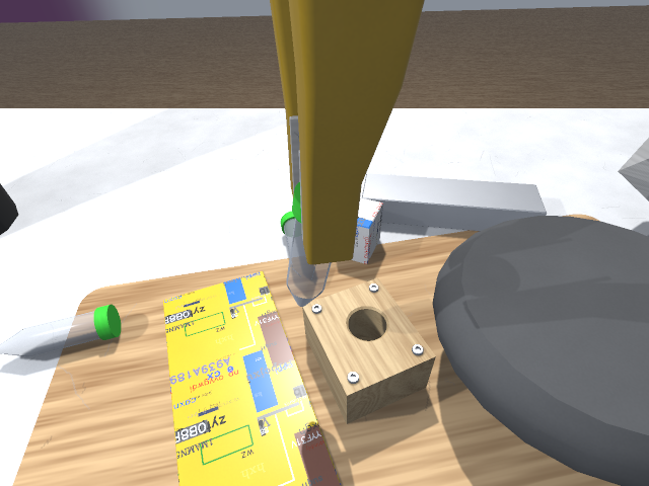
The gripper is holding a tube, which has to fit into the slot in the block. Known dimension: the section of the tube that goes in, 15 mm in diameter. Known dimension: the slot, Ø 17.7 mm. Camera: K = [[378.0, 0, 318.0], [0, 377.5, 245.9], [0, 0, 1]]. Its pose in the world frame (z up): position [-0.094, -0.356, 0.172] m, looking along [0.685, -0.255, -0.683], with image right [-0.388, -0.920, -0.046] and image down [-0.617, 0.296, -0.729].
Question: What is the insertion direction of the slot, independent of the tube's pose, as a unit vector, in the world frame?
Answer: [0.00, 0.00, -1.00]

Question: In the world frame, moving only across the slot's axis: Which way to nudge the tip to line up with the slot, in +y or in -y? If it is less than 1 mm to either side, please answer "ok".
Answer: -y

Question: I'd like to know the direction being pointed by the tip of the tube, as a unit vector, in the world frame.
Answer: [0.12, 0.16, -0.98]

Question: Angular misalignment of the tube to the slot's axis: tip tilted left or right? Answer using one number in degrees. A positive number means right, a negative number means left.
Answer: -11

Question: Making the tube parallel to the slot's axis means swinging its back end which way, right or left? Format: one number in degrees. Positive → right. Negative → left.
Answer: -11

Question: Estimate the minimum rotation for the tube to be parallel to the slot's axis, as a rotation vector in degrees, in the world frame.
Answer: [-9, 7, 0]

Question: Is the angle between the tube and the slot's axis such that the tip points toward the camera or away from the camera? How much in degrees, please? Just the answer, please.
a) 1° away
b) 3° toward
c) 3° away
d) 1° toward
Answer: c

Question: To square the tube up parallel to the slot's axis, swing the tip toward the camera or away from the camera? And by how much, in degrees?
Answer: toward, 3°

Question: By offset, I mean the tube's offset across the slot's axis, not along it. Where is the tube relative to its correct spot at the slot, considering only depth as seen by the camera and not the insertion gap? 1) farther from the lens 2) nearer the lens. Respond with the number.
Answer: 2

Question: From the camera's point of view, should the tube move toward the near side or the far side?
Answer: Toward the far side.

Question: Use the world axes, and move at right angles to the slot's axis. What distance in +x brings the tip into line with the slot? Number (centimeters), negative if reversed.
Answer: -0.57
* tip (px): (301, 303)
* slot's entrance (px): (367, 323)
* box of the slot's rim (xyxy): [348, 307, 386, 339]
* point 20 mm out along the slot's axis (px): (369, 295)
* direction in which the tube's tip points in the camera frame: [-0.15, 0.69, 0.71]
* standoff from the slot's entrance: 2.31 cm
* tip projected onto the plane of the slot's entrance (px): (305, 335)
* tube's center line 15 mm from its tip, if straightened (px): (298, 278)
